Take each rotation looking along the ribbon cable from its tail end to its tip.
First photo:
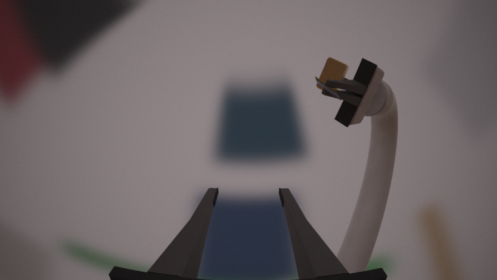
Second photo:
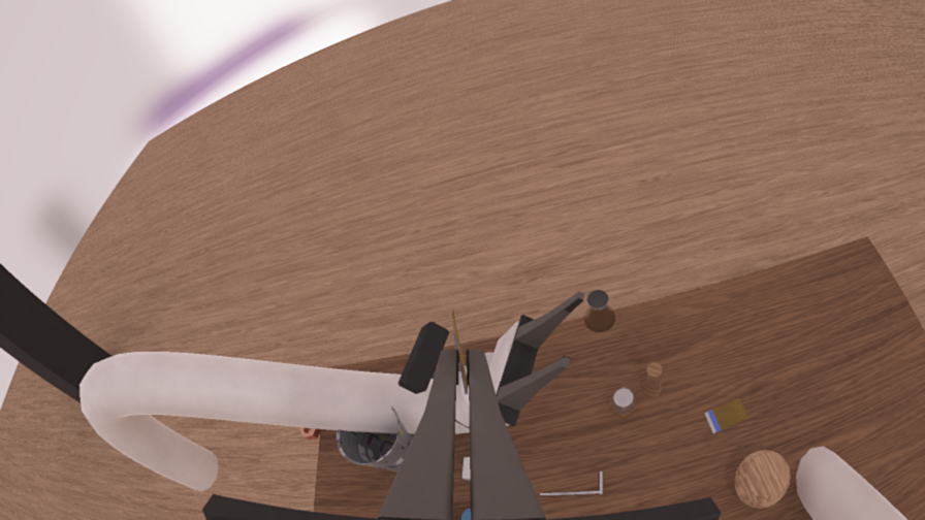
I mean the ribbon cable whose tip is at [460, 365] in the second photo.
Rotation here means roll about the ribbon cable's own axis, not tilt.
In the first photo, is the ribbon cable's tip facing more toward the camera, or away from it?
toward
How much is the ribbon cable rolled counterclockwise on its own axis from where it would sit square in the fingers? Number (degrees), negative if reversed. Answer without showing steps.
11.2
